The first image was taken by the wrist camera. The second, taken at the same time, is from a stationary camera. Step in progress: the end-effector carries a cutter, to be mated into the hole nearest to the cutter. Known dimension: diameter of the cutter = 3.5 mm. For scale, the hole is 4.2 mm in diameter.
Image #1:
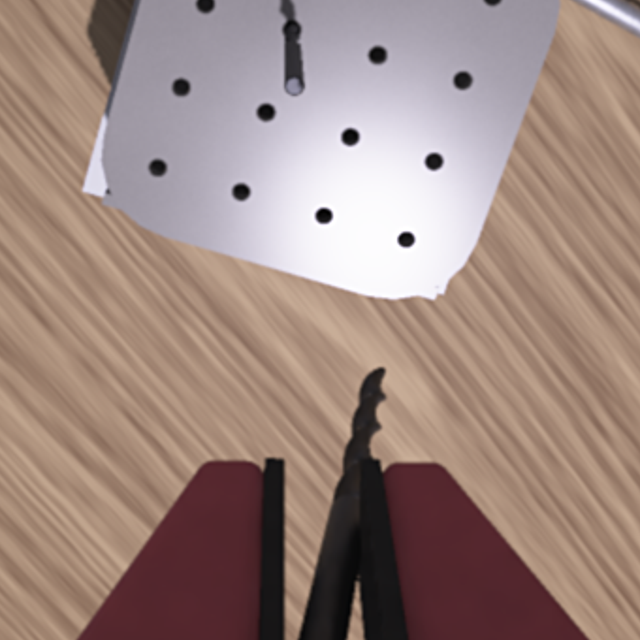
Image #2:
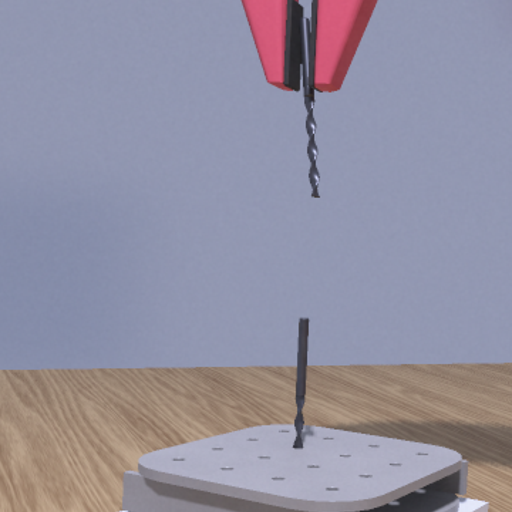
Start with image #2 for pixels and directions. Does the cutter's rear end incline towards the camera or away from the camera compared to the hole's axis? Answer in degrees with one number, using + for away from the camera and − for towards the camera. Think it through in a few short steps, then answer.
If it were straight, the cutter would be seen about 92° from end-on
It's seen about 107° from end-on
Its rear end leans 107 - 92 = 15° away from the camera, so its leading end points towards the camera
So: 15

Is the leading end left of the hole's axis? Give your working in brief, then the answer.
Leading end at (315, 196), hole at (313, 466)
Gap along the axis ≈ 88.4 mm
Pushed straight in, it lands at (302, 467)
Its miss has a component of 11.2 px left
Scale that way ≈ 3.07 px/mm
Offset = 11.2 / 3.07 = 3.6 mm
So: Yes

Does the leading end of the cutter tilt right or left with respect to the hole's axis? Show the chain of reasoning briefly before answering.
Leading end at (315, 196)
50 mm back along its center line: (306, 52)
If it were straight, that would be at (323, 39)
The difference has a component of 16.7 px left
At about 3.11 px/mm, that's 16.7 / 3.11 = 5.4 mm
Its rear end leans asin(5.4 / 50) = 6° that way, so its leading end points right
So: Right

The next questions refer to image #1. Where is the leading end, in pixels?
(376, 377)

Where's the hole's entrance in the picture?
(350, 137)

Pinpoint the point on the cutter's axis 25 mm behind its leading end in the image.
(358, 467)

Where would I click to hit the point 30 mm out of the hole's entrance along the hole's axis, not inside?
(361, 187)

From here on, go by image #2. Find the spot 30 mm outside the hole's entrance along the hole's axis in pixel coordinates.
(318, 376)

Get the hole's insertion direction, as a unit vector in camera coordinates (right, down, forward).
[-0.06, 1.00, 0.06]

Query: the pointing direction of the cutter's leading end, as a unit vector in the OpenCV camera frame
[0.09, 0.98, -0.19]

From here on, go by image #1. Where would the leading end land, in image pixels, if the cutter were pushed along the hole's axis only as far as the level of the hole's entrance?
(336, 147)
